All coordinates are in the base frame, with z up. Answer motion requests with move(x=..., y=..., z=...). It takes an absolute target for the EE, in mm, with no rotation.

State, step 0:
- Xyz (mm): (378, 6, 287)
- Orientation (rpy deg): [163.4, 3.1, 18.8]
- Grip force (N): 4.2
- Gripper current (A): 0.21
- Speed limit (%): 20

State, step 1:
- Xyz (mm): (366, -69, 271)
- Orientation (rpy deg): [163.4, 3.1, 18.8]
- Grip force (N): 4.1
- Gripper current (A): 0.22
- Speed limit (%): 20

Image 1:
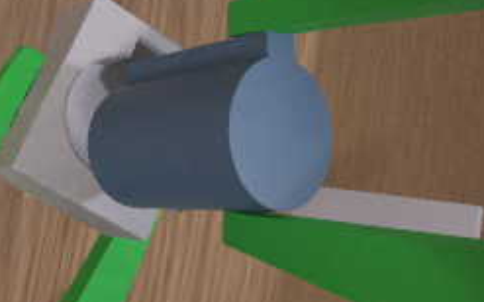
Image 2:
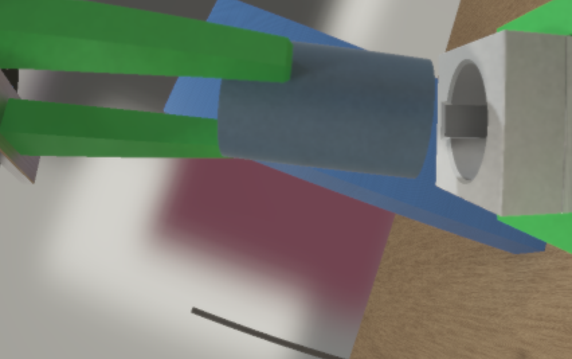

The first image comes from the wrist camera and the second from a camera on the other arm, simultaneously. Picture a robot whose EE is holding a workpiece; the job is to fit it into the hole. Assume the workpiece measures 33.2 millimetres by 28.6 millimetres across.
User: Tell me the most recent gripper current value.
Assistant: 0.22 A

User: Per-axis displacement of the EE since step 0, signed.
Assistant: (-12, -75, -16)

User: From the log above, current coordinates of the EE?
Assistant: (366, -69, 271)
